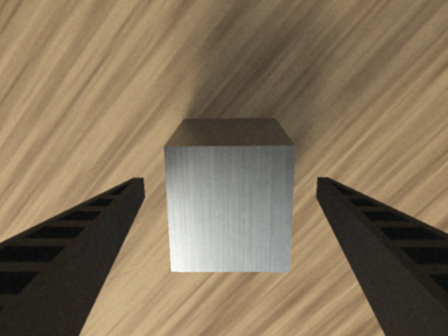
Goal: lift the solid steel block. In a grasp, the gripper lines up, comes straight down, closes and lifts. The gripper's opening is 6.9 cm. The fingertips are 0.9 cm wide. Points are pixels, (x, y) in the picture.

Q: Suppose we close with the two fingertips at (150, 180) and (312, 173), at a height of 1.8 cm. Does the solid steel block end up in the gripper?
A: Yes
